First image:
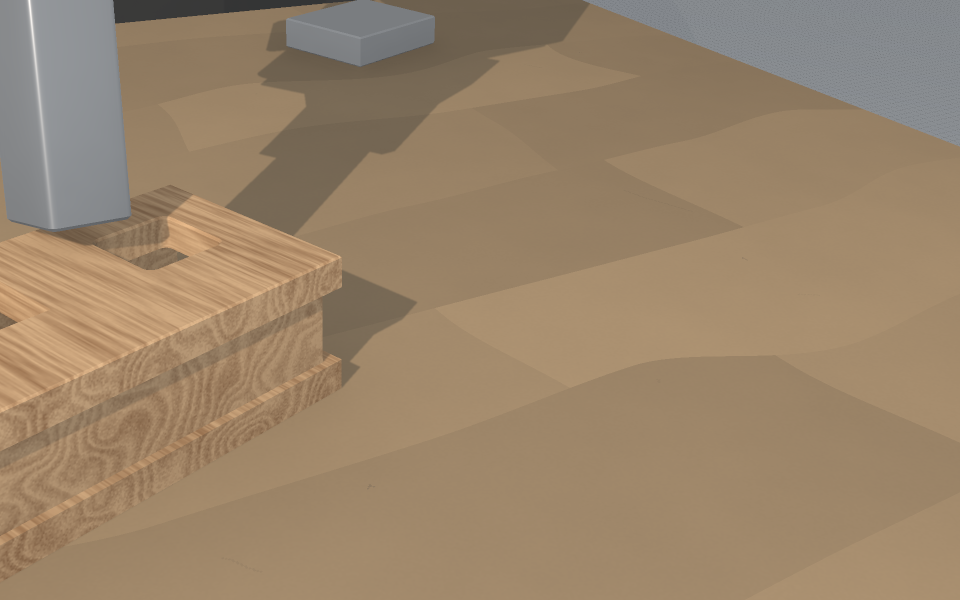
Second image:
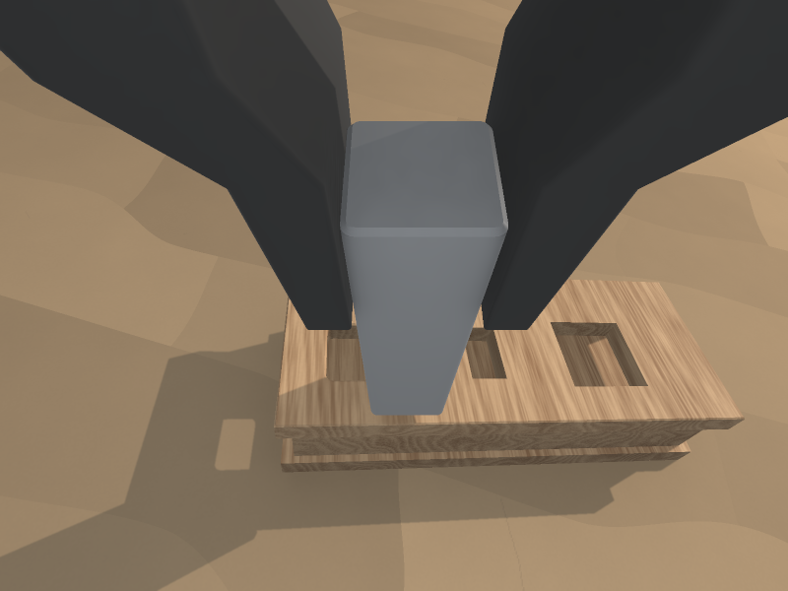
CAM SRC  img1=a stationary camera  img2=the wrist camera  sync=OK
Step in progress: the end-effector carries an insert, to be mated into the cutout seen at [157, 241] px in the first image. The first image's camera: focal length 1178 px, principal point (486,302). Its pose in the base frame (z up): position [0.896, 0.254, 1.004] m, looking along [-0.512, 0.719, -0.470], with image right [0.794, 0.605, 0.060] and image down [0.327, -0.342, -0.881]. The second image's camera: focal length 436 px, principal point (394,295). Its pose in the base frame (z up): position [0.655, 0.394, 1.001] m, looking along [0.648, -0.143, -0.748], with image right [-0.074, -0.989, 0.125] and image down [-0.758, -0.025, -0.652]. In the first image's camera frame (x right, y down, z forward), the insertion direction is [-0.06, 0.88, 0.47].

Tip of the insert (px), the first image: (69,220)
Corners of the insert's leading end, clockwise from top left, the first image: (9,221), (84,208), (130,218), (53,232)
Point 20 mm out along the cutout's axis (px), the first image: (150,146)
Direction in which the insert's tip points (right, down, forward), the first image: [0.00, 0.96, 0.27]
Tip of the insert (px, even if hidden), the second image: (406,381)
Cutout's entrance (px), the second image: (359,350)
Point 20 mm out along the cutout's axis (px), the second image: (365,304)
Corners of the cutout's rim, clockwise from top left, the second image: (327,324), (390,325), (394,379), (325,379)
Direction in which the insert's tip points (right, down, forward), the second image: [0.00, 0.50, 0.87]
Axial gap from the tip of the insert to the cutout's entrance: 4 mm
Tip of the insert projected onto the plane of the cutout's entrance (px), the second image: (403,389)
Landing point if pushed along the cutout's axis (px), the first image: (72,241)
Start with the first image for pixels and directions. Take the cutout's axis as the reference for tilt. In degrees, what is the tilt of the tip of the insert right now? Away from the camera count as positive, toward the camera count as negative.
-13°
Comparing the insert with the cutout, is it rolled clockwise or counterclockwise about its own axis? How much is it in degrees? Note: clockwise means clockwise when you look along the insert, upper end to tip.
Clockwise, 4°
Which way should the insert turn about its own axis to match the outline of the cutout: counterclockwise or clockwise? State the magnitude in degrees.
Counterclockwise, 4°
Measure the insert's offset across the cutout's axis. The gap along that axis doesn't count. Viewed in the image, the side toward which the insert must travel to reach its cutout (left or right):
Right
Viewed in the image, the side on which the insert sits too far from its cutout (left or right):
Left
